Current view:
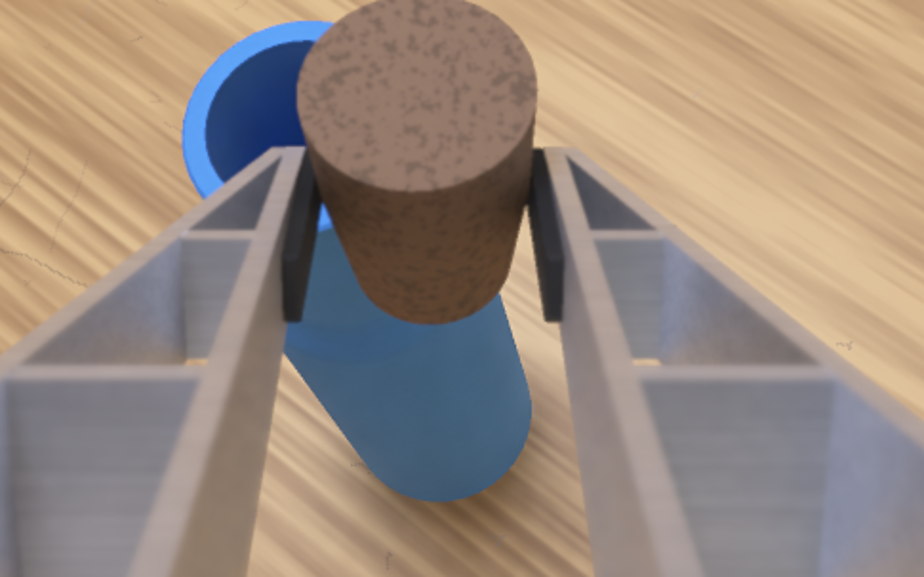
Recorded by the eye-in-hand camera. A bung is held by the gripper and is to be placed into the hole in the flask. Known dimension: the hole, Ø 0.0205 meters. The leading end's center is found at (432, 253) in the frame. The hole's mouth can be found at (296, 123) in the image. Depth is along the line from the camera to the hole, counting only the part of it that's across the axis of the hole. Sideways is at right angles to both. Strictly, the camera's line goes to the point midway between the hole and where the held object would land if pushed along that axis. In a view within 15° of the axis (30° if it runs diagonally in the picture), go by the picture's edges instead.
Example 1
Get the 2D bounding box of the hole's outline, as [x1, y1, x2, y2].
[205, 40, 388, 210]

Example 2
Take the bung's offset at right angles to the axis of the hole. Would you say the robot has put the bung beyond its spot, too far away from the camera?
No

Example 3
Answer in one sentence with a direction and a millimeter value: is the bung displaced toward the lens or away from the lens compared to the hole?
It is displaced 22.2 mm toward the lens.

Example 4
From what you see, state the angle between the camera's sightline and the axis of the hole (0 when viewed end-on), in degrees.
29

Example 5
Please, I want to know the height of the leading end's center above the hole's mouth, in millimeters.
4.0

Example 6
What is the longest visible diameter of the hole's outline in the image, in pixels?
189

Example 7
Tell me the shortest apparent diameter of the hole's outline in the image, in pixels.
164

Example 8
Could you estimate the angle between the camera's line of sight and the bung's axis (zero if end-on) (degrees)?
30

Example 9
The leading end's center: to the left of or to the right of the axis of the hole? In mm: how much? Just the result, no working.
7.3 mm right

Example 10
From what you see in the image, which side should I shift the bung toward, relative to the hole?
The left

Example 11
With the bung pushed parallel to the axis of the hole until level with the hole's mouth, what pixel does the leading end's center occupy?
(437, 267)

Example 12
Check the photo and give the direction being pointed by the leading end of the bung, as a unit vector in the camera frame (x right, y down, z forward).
[0.05, 0.54, 0.84]

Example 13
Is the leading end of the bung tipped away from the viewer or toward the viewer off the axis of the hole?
toward

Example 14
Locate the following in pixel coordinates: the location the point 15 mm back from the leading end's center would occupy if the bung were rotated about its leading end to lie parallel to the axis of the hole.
(409, 195)
